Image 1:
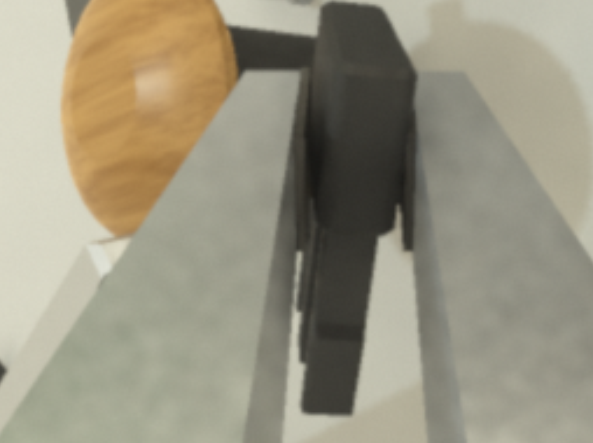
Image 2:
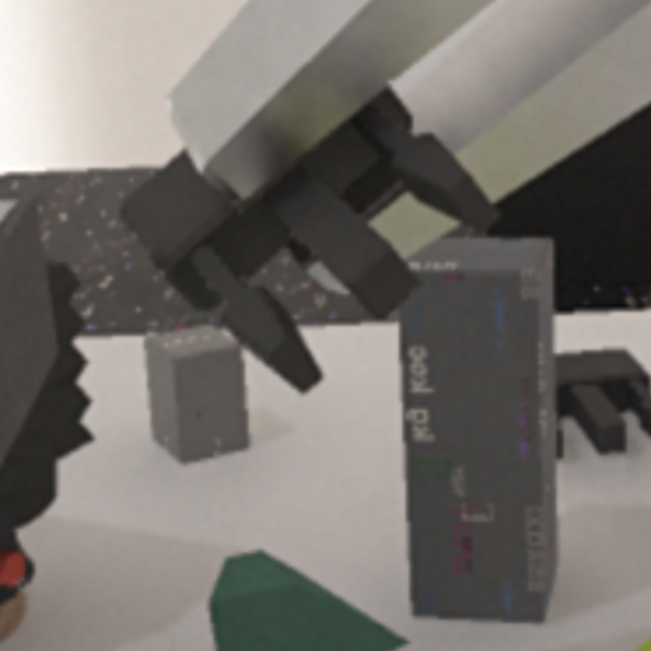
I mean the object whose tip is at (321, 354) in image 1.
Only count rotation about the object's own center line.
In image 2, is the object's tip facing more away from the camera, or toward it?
toward
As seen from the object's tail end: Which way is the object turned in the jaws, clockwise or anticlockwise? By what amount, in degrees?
anticlockwise, 5°
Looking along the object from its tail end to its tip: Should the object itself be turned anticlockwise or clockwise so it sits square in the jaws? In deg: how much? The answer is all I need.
clockwise, 5°
